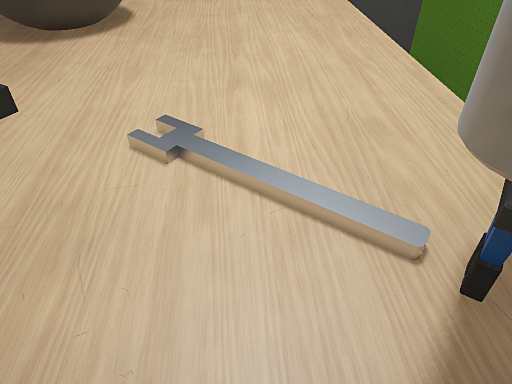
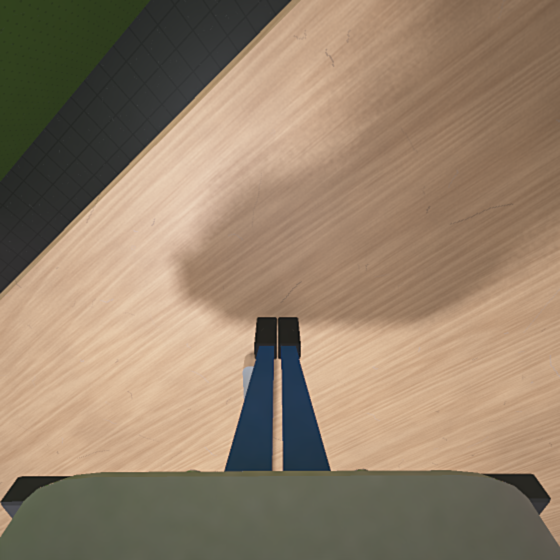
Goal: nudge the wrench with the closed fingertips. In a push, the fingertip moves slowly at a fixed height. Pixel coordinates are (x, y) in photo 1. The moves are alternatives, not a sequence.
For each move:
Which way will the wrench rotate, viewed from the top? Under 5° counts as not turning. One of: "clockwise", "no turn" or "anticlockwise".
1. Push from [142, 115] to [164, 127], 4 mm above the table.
no turn
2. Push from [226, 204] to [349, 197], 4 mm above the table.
anticlockwise
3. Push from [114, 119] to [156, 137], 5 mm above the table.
no turn
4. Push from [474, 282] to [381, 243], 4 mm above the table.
no turn
